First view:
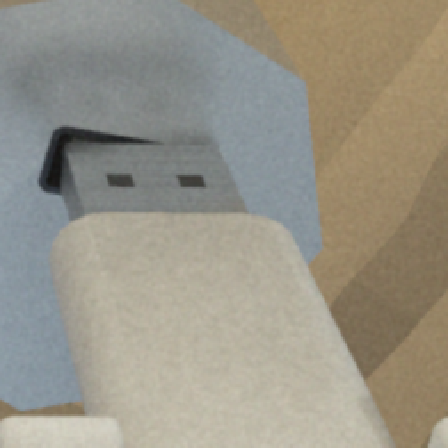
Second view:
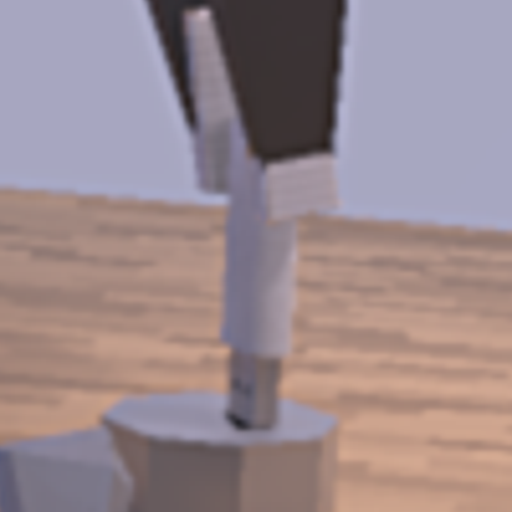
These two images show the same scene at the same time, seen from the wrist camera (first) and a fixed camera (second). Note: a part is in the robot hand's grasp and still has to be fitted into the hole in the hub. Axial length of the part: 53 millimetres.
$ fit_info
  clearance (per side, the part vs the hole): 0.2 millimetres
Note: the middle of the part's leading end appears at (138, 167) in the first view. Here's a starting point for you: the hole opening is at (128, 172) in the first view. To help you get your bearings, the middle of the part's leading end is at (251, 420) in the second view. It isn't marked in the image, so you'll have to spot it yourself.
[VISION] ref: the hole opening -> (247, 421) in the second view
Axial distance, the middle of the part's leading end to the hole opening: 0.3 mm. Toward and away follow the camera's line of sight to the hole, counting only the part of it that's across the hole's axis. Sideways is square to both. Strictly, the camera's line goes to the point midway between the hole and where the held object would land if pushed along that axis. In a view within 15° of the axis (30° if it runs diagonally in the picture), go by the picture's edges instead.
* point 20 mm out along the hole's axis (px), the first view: (190, 329)
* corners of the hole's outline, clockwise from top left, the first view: (60, 131), (213, 159), (196, 212), (44, 185)
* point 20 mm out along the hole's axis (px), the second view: (253, 302)
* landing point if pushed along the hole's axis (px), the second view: (251, 422)
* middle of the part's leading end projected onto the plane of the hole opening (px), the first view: (138, 165)
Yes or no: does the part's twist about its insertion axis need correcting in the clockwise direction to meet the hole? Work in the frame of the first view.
Yes
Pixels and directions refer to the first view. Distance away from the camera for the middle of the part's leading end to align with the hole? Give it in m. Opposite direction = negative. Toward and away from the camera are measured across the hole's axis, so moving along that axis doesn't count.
0.000
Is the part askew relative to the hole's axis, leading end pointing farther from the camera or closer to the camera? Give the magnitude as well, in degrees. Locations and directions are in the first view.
1° farther
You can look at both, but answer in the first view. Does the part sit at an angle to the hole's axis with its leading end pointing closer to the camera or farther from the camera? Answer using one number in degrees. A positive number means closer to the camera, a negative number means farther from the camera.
-1
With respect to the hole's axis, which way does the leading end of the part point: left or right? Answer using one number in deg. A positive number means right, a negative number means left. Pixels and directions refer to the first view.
1
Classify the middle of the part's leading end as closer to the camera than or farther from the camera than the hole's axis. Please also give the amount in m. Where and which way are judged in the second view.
0.000 m
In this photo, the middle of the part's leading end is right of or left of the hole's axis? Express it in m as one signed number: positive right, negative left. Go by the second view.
0.001
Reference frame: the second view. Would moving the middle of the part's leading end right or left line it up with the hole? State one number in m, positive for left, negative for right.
0.001
